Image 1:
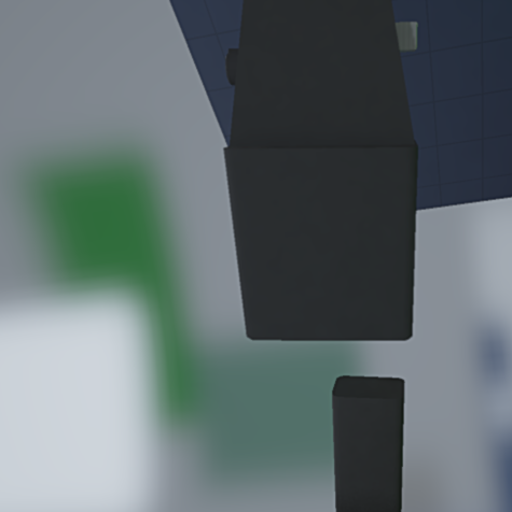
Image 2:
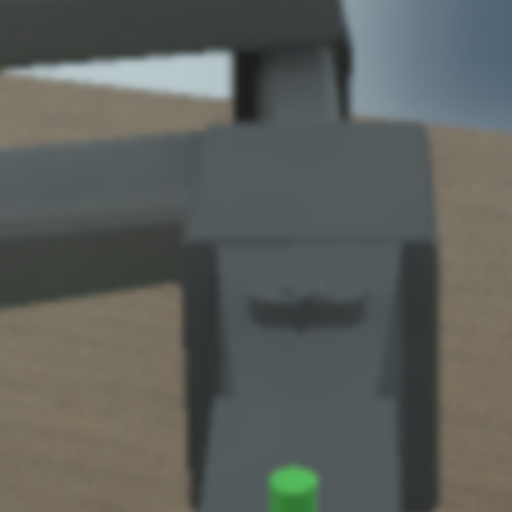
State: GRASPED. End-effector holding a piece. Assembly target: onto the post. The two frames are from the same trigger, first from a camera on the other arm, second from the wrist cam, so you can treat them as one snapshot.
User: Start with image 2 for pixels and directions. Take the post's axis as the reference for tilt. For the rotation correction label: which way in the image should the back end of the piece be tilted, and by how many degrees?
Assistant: Right, 4°

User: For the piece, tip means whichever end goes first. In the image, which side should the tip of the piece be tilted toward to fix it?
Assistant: Left

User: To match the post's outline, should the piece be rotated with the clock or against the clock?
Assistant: with

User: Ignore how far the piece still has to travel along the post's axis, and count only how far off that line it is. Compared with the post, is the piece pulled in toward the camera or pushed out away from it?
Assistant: Pulled in
